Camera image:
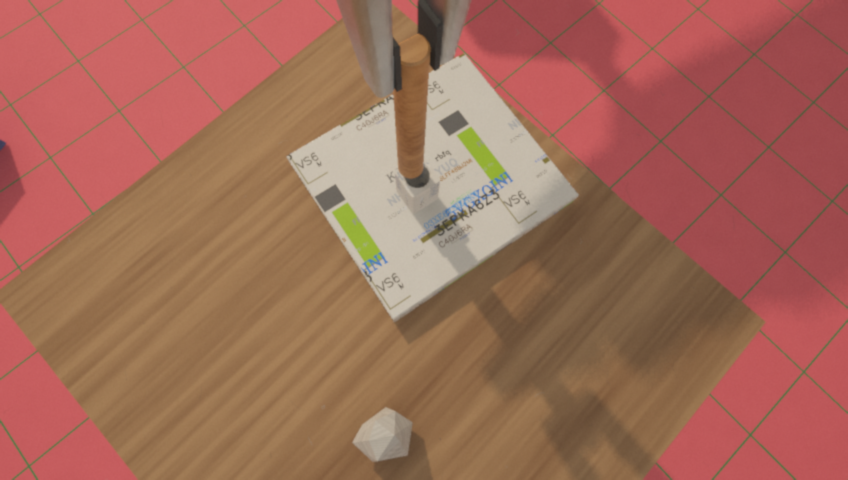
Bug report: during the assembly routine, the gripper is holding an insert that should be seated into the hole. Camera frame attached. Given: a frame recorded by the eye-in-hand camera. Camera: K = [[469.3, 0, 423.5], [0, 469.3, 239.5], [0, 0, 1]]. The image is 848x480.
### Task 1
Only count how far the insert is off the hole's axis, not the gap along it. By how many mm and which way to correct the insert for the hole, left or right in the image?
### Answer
2.9 mm right
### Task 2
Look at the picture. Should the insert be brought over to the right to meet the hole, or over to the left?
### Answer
right
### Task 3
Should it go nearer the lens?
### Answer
Yes
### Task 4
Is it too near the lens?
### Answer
No
